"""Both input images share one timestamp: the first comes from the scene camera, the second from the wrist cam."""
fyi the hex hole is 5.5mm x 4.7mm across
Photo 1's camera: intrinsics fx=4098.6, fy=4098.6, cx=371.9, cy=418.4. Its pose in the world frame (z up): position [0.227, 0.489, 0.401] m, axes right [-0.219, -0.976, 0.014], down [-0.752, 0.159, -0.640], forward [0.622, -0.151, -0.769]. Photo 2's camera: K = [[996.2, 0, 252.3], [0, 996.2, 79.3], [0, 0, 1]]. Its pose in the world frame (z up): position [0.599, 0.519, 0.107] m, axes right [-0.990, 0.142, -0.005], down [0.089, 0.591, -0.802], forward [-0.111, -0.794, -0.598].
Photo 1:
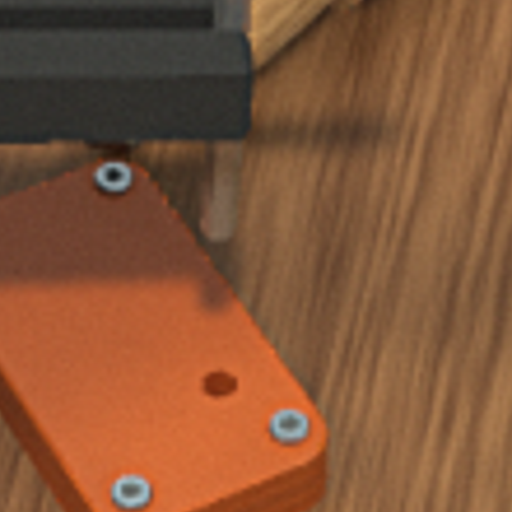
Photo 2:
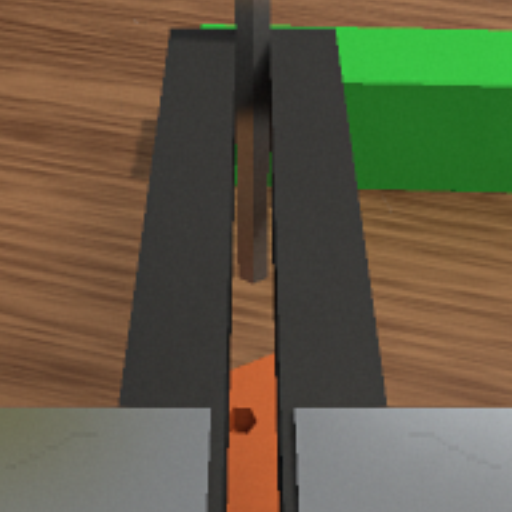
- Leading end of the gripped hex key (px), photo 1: [218, 229]
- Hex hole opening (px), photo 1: [219, 384]
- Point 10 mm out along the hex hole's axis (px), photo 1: [218, 337]
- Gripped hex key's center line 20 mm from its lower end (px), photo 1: [225, 124]
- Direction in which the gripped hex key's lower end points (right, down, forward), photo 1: [-0.07, 0.64, 0.77]
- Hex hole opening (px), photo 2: [240, 420]
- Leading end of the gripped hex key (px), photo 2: [252, 273]
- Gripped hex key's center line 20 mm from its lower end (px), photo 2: [252, 160]
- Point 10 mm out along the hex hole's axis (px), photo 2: [239, 381]
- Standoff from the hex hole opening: 34 mm
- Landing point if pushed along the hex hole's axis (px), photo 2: [253, 419]
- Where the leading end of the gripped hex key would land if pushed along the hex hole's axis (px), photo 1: [222, 396]

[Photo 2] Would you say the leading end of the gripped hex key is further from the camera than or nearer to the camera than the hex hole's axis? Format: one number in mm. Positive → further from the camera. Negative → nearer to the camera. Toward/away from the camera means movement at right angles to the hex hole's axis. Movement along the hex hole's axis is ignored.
0

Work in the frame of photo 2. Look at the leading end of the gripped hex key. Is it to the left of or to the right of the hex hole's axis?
Right

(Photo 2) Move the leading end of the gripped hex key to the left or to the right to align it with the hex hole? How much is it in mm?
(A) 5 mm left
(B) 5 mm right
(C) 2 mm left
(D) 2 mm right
C

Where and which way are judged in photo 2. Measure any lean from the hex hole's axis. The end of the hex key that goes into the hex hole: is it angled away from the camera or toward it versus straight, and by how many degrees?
Toward the camera, 3.4°

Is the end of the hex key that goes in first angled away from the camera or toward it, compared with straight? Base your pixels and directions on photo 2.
toward
